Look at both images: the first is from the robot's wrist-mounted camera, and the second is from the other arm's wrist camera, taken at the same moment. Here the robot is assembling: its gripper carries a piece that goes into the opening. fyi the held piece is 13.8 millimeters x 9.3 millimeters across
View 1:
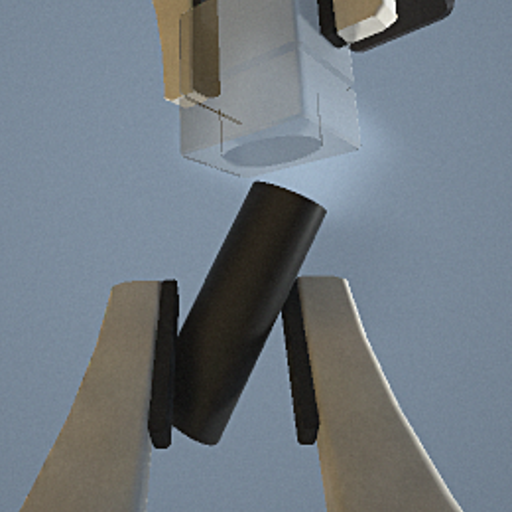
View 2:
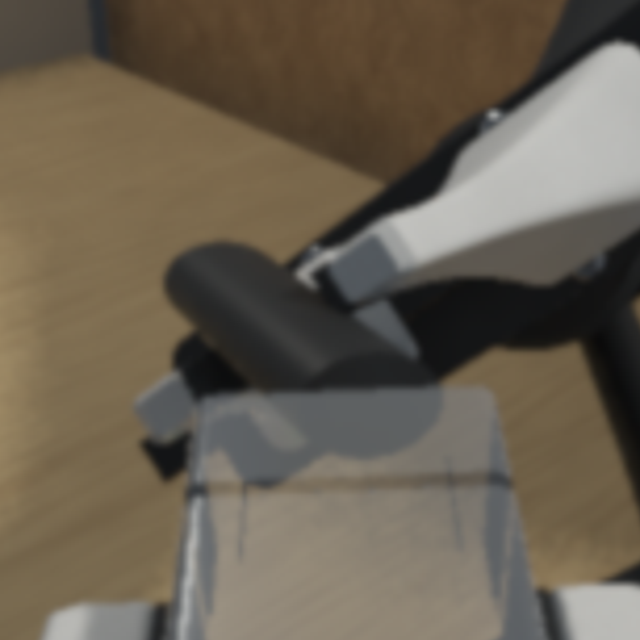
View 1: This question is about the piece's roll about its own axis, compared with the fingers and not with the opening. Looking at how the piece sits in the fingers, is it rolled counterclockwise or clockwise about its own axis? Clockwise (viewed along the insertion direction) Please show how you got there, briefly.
Across its tip, its midline runs from [262, 181] to [313, 211]
Square in the fingers, that would run from [257, 182] to [319, 212]
So it's rolled about 27° clockwise
Answer: clockwise
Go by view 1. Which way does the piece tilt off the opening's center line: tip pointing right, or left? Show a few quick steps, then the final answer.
Tip at [288, 197]
30 mm back along its center line: [187, 405]
If it were straight, that would be at [305, 442]
The difference has a component of 117.5 px left
At about 8.06 px/mm, that's 117.5 / 8.06 = 14.6 mm
Its back end leans asin(14.6 / 30) = 29° that way, so its tip points right
Answer: right
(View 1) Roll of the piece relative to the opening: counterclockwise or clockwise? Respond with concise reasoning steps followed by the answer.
Across its tip, its midline runs from [262, 181] to [313, 211]
Matched to the opening, that would run from [270, 184] to [304, 209]
So it's rolled about 22° counterclockwise
Answer: counterclockwise
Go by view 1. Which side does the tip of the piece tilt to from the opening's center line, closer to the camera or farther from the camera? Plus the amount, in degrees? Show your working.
If it were straight, the piece would be seen about 76° from end-on
It's seen about 81° from end-on
Its back end leans 81 - 76 = 5° farther from the camera, so its tip points closer to the camera
Answer: closer, 5°
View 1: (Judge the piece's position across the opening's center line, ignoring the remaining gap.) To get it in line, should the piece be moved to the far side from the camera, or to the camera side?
To the far side from the camera, 0.8 mm.
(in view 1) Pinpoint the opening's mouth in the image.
[269, 152]
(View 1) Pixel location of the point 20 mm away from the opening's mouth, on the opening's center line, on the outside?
[278, 298]
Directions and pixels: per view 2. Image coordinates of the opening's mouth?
[347, 472]
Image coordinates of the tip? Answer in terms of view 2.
[372, 406]
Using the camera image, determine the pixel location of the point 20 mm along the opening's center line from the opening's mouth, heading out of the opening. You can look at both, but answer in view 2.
[340, 314]
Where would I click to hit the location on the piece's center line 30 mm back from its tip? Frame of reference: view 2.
[229, 288]
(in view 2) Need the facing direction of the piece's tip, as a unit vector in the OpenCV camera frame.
[0.45, 0.37, -0.81]
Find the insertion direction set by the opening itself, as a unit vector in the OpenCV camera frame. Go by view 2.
[0.01, 0.62, -0.78]
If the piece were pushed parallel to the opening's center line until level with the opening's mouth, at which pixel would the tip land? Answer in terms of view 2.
[377, 466]
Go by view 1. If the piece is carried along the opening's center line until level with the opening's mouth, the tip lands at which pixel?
[285, 149]
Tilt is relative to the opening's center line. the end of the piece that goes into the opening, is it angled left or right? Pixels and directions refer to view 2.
right
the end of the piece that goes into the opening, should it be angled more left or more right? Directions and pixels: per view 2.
left
